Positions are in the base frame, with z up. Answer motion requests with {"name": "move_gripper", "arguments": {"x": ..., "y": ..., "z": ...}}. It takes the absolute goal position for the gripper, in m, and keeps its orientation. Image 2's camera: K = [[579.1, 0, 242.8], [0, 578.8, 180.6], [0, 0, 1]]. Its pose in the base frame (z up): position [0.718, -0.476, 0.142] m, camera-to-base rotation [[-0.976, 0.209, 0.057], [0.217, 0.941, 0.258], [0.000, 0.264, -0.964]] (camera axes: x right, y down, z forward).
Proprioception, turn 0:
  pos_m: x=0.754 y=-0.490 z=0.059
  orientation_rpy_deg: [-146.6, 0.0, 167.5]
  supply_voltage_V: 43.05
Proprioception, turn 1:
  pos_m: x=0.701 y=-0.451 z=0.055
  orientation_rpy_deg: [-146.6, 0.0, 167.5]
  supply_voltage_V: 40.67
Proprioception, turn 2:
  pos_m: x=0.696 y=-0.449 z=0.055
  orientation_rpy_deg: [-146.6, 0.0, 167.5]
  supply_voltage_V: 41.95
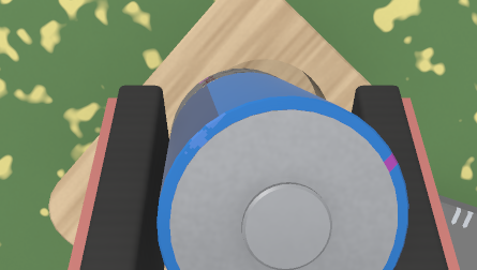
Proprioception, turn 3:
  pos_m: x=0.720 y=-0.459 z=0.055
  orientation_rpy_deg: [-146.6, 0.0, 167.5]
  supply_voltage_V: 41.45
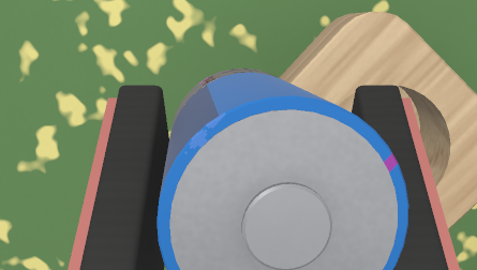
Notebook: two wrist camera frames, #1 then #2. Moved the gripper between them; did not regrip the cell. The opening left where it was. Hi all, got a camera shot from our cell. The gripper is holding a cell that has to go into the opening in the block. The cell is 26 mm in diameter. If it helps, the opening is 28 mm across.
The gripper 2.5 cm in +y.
{"name": "move_gripper", "arguments": {"x": 0.720, "y": -0.434, "z": 0.055}}
